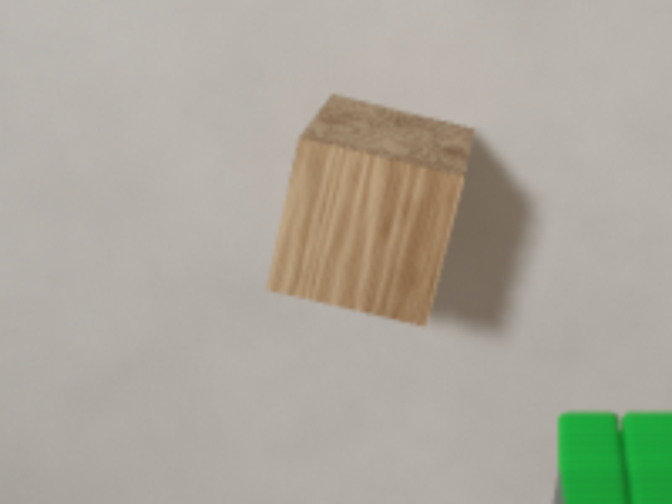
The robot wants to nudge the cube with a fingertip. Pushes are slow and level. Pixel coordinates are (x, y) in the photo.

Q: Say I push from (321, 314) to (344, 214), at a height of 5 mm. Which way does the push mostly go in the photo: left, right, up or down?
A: up

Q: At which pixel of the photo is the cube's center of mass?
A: (376, 204)

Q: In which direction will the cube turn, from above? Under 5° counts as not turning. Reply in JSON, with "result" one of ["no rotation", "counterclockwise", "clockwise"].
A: {"result": "clockwise"}
